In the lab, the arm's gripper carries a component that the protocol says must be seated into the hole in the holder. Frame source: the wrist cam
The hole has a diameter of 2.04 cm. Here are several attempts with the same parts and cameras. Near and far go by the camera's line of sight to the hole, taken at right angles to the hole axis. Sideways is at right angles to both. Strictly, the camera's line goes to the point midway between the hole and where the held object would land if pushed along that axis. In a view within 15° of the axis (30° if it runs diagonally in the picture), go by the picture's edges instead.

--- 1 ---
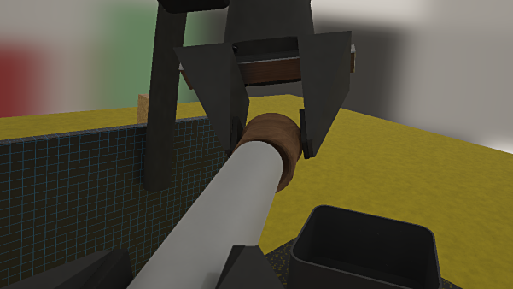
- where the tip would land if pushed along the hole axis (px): (261, 156)
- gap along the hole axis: 8 mm

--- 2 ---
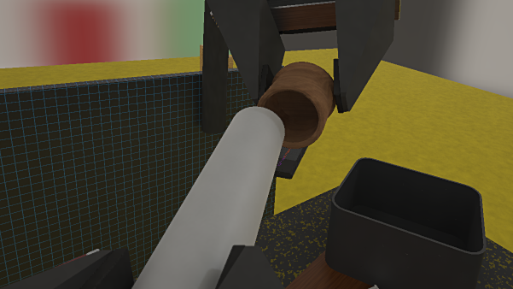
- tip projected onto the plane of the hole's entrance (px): (262, 124)
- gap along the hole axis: 4 mm

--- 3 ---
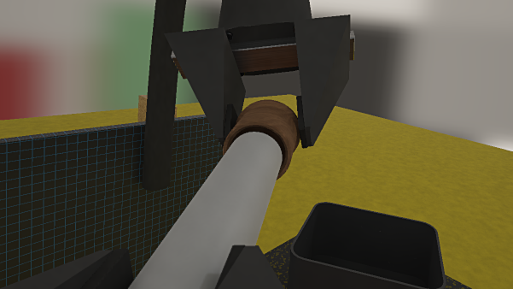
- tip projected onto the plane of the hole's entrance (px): (257, 154)
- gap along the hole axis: 2 mm

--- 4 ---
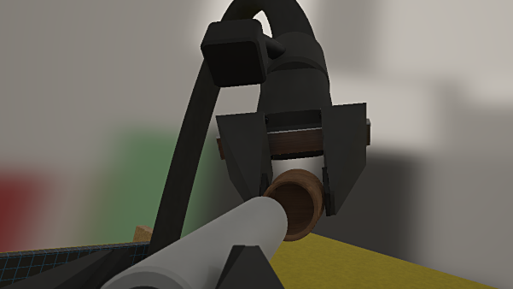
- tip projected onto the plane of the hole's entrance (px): (273, 211)
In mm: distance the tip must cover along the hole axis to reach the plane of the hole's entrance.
Hard to tell when looking along the axis: probably 14 to 29 mm. A look from the side would settle it.
